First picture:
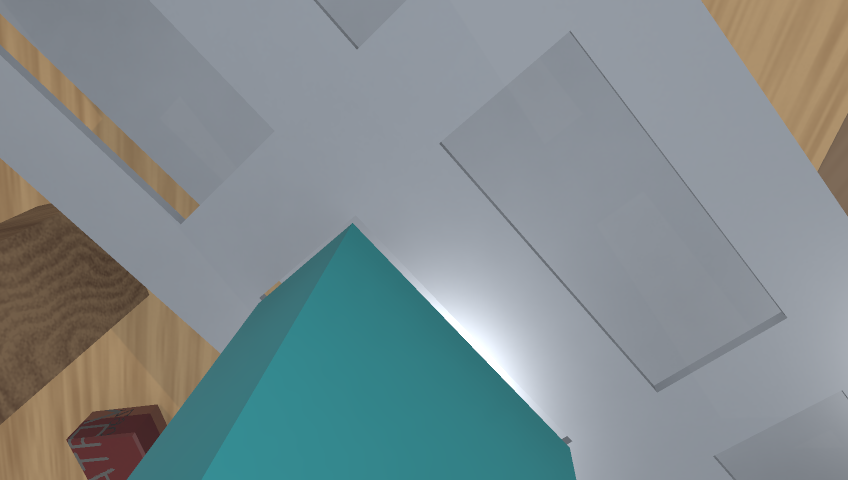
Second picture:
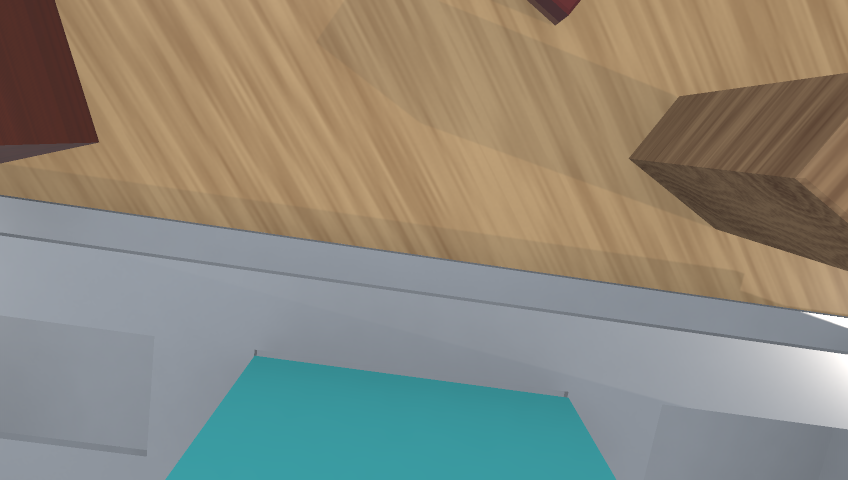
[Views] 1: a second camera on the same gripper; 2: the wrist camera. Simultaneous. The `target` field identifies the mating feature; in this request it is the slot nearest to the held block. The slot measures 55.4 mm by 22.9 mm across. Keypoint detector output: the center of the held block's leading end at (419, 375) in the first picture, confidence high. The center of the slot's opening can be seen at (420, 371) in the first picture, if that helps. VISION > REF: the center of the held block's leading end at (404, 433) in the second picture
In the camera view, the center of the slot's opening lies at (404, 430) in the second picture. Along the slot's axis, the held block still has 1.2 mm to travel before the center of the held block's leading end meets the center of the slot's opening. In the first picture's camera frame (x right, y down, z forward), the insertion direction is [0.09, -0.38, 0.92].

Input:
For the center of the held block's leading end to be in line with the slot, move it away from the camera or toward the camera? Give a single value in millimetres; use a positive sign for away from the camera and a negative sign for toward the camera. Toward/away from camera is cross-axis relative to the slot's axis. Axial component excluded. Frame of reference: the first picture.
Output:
0.0
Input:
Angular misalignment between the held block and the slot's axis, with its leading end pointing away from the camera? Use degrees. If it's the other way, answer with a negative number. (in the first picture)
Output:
0
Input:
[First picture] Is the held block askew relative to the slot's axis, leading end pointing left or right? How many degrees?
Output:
0°
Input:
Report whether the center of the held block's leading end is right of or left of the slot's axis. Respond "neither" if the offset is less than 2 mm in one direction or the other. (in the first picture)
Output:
neither
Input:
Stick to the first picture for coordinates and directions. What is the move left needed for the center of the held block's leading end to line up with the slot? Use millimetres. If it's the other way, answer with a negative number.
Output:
-0.1
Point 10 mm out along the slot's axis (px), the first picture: (414, 410)
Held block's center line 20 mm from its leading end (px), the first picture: (404, 464)
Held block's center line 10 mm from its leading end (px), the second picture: (403, 467)
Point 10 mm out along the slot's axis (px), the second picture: (403, 463)
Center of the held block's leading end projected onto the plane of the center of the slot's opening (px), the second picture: (404, 430)
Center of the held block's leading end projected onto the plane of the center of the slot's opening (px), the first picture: (419, 371)
